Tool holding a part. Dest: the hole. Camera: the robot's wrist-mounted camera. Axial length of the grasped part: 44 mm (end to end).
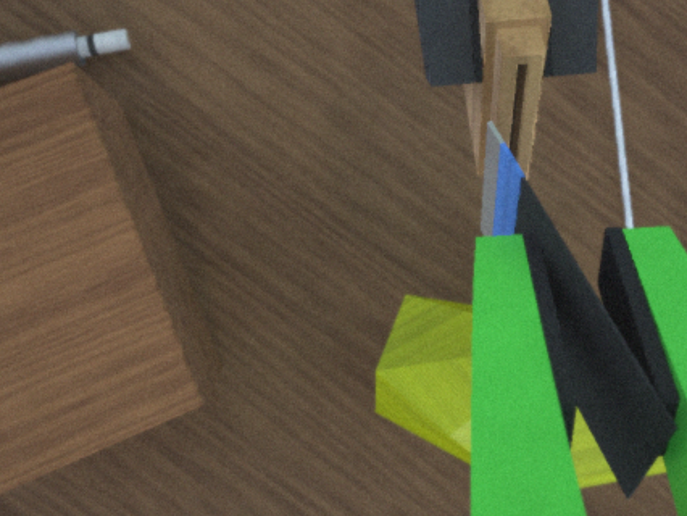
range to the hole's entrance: 12.1 cm

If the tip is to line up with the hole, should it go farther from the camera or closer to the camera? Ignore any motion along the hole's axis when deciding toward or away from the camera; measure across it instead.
closer

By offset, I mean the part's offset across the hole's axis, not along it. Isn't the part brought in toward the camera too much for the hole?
No
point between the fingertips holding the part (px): [568, 256]

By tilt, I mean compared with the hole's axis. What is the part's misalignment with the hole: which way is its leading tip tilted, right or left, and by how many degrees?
Left, 17.3 degrees
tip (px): [485, 180]
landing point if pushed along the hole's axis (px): [481, 153]
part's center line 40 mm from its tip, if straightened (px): [531, 456]
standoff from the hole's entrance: 4.9 mm
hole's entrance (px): [515, 131]
